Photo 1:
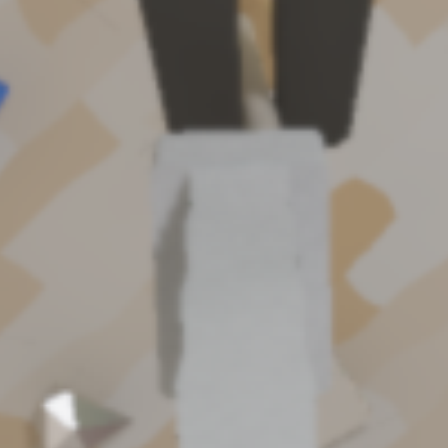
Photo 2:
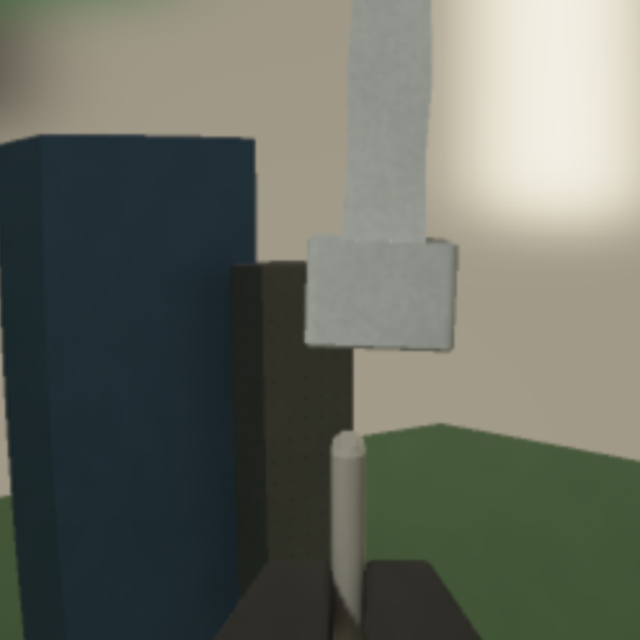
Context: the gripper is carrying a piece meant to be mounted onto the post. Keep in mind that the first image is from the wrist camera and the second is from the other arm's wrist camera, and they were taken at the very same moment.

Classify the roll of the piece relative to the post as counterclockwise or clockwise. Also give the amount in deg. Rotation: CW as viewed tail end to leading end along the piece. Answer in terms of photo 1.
0.0°
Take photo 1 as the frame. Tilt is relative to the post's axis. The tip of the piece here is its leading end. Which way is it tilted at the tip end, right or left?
right
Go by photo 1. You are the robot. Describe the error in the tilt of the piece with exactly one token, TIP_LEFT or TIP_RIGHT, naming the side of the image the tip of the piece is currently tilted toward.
TIP_RIGHT
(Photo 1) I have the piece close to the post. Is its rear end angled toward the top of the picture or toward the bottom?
Bottom
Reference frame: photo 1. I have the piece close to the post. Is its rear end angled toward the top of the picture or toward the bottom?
Bottom
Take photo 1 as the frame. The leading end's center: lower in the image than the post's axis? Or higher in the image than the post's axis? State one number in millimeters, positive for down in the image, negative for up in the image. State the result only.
2.6
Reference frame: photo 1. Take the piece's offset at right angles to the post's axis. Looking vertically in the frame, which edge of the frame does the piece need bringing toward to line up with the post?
The top edge
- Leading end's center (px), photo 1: (241, 243)
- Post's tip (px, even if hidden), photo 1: (268, 182)
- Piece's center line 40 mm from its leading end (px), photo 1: (247, 437)
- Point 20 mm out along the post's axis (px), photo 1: (282, 247)
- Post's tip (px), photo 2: (348, 439)
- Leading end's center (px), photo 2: (376, 337)
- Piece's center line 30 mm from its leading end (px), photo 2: (388, 30)
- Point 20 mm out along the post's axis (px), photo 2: (348, 231)
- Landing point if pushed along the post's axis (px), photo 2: (376, 433)
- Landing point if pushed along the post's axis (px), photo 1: (236, 213)
